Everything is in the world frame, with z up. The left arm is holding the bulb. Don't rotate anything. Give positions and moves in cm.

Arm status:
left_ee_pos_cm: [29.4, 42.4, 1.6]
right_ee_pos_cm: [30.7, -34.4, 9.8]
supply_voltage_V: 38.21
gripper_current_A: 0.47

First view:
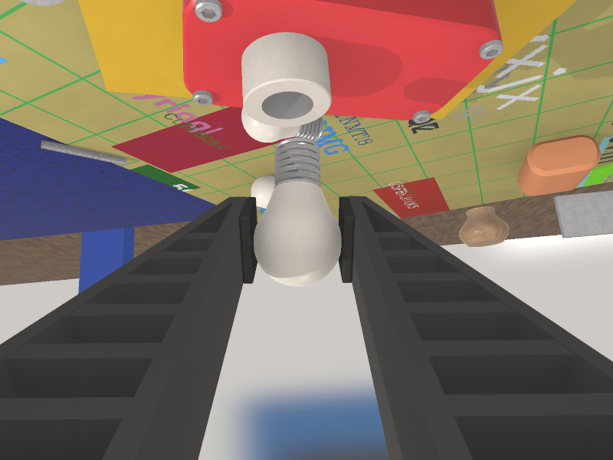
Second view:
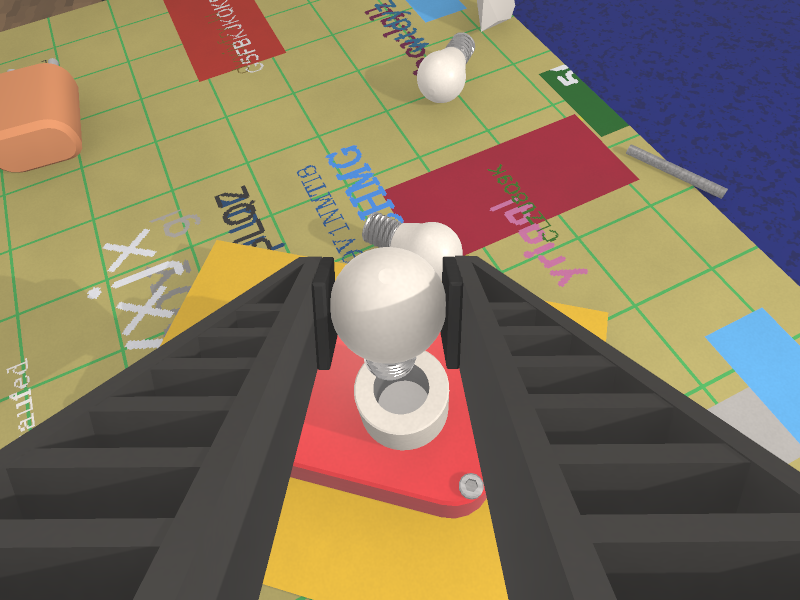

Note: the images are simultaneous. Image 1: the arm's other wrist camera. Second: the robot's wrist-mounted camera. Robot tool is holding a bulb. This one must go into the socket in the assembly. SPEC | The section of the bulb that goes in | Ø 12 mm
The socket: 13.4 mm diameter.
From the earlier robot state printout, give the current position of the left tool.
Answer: [29.4, 42.4, 1.6]
